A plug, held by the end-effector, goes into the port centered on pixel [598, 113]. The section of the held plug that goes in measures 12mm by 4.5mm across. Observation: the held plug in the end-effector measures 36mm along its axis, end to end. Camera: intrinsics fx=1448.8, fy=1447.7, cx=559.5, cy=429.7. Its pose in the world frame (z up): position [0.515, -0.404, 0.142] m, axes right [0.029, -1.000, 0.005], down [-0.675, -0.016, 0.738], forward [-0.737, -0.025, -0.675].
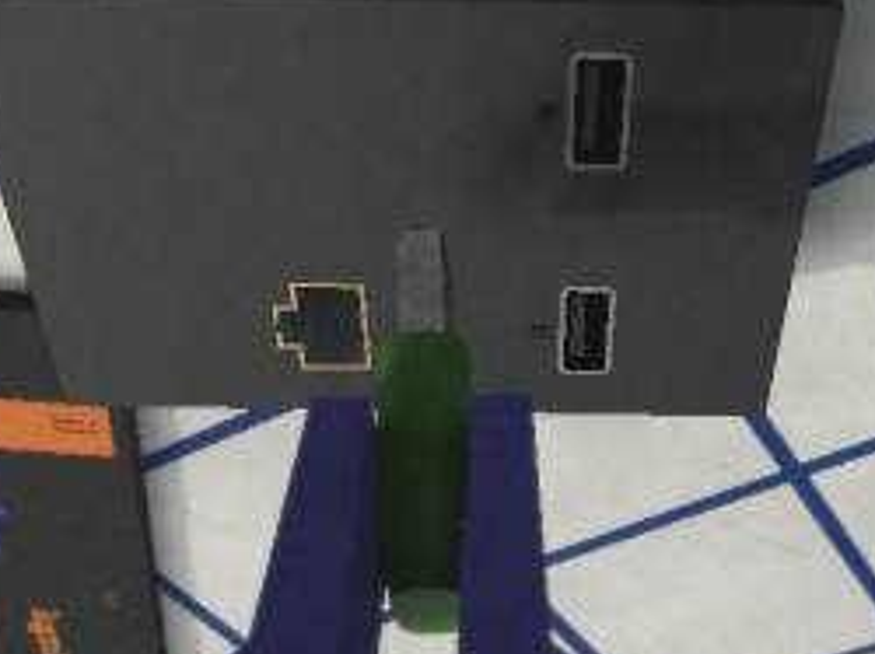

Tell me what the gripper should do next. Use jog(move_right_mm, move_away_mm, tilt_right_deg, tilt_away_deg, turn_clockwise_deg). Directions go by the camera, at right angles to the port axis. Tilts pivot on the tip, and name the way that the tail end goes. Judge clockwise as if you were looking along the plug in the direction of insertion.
jog(16.4, -10.8, -4, -18, 3)

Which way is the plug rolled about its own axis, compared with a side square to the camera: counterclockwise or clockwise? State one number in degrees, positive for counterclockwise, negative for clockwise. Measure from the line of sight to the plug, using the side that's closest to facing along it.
6

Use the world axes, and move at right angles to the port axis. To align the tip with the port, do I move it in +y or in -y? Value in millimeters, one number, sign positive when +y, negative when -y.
-16.6

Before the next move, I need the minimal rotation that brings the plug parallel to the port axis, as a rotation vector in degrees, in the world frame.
[-3, 18, 0]

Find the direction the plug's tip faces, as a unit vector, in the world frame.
[0.31, 0.06, -0.95]

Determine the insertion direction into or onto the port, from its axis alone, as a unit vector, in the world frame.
[0.00, 0.00, -1.00]

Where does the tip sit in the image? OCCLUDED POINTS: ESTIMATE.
(425, 261)

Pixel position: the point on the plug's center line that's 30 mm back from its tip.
(430, 551)

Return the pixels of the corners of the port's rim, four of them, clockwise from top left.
(576, 58), (627, 59), (619, 164), (571, 163)

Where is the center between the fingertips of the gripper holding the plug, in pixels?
(430, 458)

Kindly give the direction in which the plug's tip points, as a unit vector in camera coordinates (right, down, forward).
[-0.05, -0.91, 0.41]

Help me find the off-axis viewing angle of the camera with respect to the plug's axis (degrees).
59°

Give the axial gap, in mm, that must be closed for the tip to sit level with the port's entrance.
10.2 mm

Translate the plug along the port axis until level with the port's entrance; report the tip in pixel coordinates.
(431, 195)

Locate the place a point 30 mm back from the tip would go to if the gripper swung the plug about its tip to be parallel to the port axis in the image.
(404, 497)
